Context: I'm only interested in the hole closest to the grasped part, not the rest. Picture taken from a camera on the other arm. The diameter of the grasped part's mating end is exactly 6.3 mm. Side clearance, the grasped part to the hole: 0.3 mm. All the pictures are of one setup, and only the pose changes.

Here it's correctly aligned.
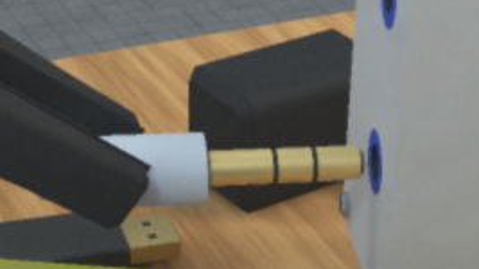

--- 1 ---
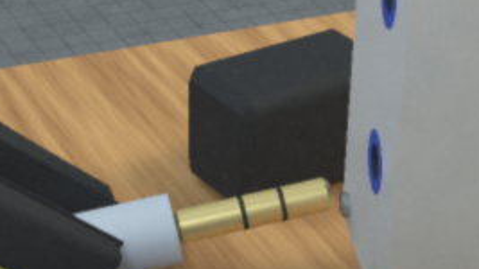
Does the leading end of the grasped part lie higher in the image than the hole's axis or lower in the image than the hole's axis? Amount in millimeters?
5.5 mm lower

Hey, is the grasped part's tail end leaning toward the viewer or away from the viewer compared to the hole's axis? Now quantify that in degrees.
2.6° away
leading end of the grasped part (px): (330, 193)

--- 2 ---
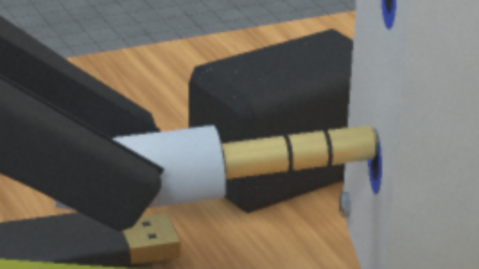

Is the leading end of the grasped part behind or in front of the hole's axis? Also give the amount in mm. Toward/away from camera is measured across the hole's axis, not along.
2.6 mm in front

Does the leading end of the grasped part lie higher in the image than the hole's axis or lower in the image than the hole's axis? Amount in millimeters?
3.7 mm higher

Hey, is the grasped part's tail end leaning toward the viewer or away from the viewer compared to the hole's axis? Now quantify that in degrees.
2.3° toward
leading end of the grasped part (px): (375, 141)

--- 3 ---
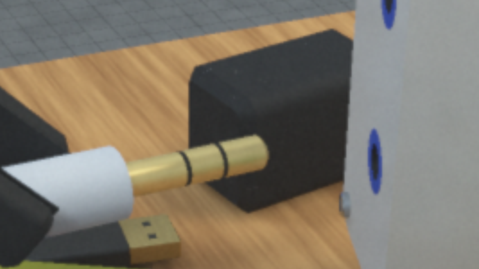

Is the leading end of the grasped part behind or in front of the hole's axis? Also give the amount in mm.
2.8 mm behind

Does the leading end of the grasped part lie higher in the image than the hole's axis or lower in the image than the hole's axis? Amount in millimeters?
2.8 mm higher

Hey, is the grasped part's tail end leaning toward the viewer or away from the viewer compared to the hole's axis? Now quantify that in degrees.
20.1° toward
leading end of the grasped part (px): (262, 151)

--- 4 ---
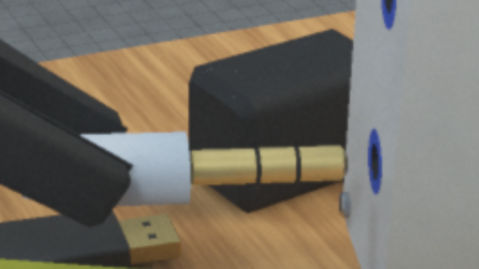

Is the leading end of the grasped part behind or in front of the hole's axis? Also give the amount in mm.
0.0 mm

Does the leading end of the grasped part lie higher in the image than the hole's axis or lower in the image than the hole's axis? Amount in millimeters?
0.0 mm

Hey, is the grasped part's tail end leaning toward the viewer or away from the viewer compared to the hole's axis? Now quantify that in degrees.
0.1° toward
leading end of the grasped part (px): (345, 162)

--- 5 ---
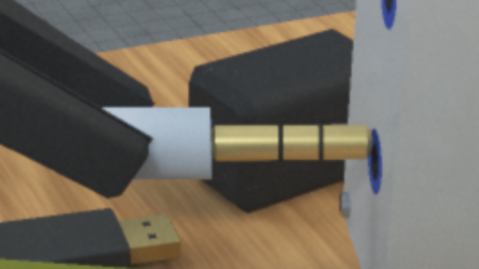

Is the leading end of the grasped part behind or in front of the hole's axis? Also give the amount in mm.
1.7 mm in front

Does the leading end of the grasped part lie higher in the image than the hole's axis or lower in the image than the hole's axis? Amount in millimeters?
3.7 mm higher

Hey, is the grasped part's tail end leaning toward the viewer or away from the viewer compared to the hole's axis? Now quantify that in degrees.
6.2° away
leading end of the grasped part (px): (370, 142)

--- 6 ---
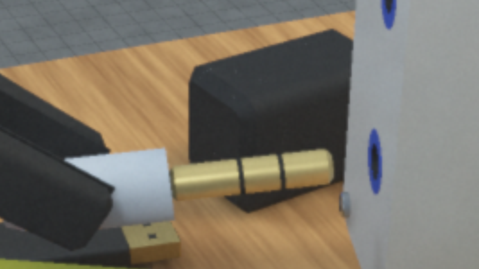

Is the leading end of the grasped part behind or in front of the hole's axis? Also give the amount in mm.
5.4 mm in front

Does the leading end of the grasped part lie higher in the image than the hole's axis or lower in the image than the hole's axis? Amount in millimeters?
0.5 mm lower

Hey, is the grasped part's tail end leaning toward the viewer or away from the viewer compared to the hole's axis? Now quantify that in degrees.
3.6° away
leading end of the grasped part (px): (331, 166)

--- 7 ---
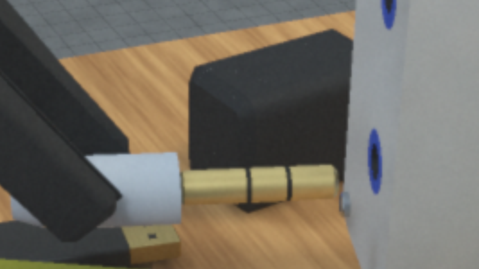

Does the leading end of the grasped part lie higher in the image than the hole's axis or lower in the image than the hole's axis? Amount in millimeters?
3.4 mm lower

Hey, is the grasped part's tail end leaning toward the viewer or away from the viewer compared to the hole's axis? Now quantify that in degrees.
0.0°
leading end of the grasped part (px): (336, 181)
